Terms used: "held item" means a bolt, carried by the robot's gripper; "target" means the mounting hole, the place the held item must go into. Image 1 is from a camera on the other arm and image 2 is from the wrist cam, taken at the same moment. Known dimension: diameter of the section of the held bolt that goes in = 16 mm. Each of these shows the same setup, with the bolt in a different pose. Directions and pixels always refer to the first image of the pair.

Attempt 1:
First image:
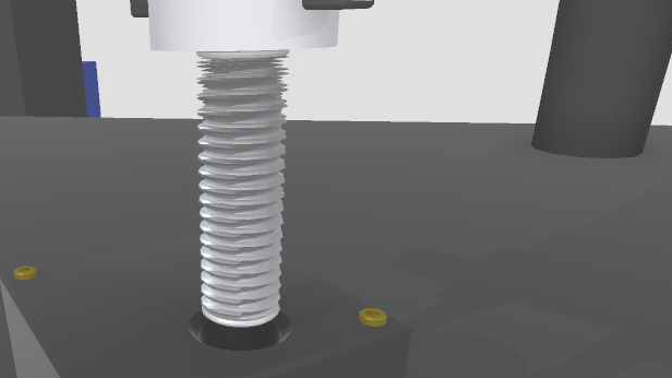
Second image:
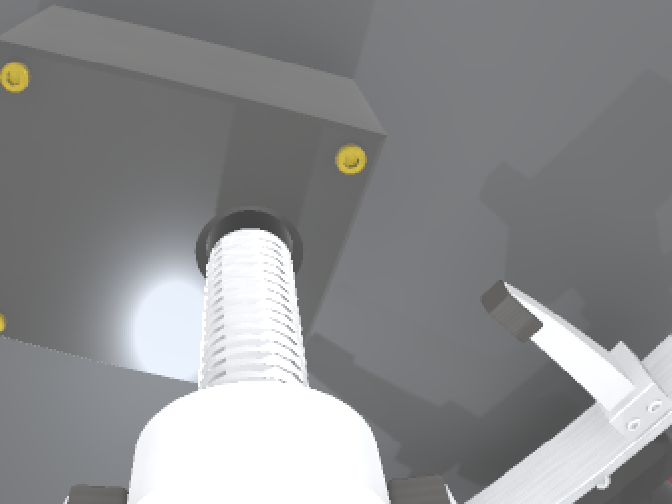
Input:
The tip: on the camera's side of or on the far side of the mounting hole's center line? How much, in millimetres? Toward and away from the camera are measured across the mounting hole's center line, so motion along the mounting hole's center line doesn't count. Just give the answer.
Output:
0 mm
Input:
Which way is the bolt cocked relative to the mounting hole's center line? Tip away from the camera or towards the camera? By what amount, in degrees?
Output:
0°

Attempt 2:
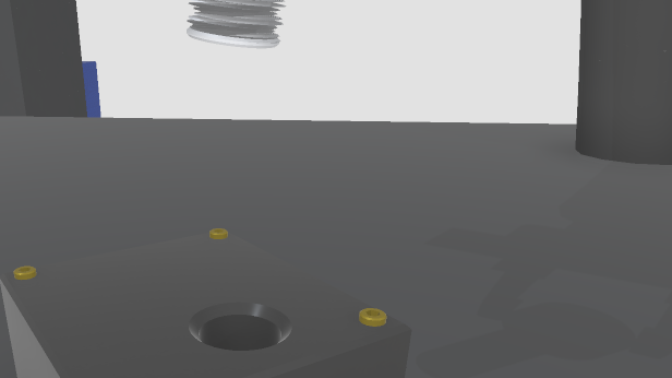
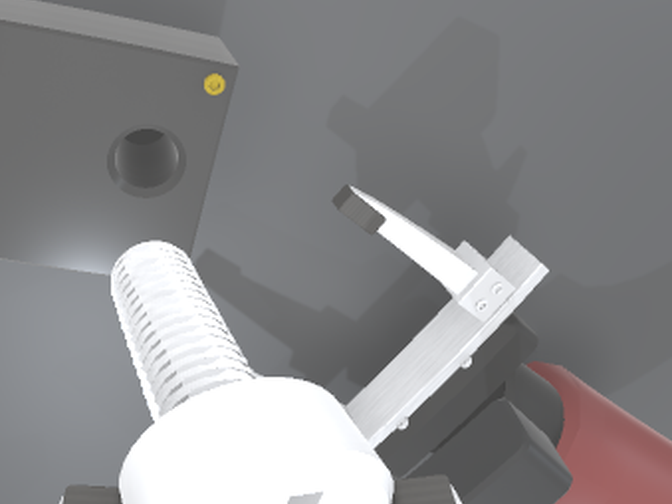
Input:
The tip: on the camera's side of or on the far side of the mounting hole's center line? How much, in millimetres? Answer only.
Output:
1 mm to the far side
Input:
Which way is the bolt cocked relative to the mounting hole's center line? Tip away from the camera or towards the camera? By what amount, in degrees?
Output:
6° away

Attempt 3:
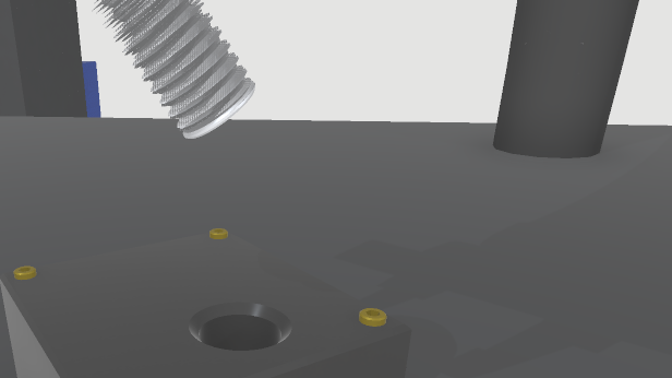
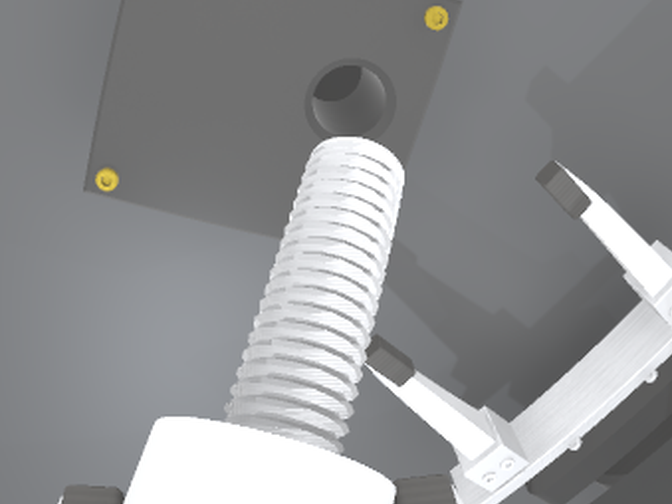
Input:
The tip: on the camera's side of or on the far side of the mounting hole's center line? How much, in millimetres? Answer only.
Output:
4 mm to the far side
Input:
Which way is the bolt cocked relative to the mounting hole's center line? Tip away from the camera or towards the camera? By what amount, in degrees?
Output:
10° away
